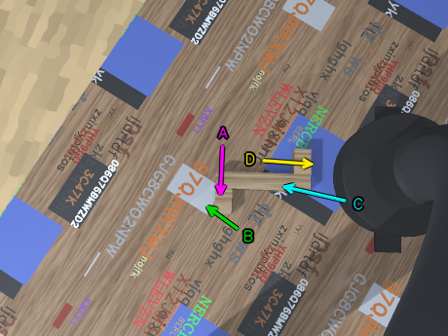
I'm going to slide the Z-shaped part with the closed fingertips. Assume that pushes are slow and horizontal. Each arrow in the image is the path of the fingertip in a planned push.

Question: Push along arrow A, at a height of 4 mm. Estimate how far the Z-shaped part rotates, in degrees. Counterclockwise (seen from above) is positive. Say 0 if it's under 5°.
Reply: 25
